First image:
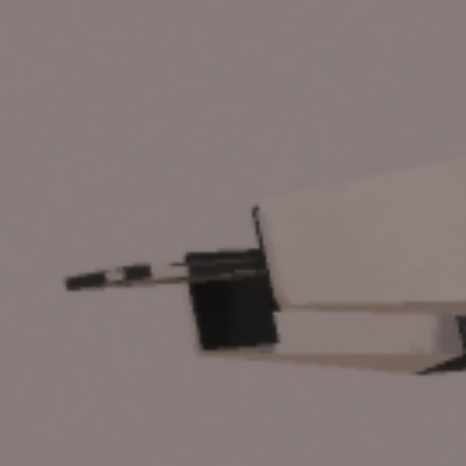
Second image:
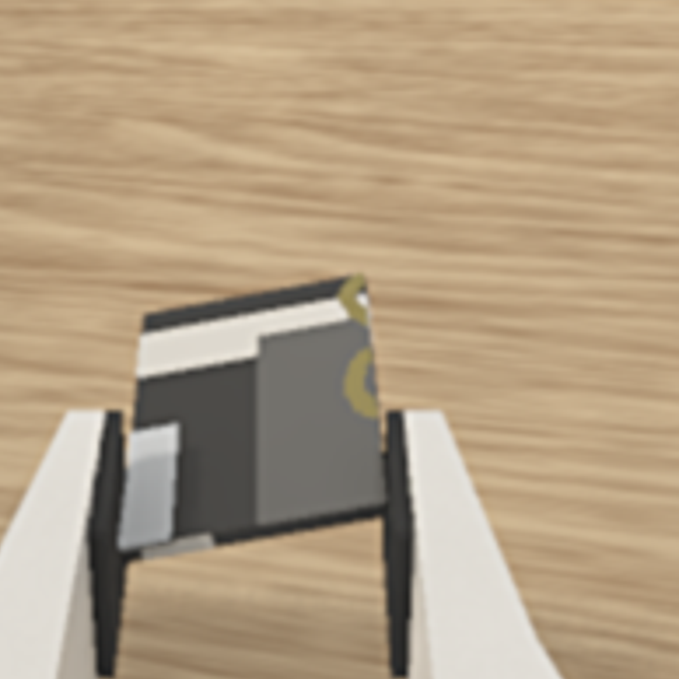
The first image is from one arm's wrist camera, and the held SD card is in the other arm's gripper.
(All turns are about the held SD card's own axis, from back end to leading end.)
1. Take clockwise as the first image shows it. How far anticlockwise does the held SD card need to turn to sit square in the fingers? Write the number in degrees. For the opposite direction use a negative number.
12
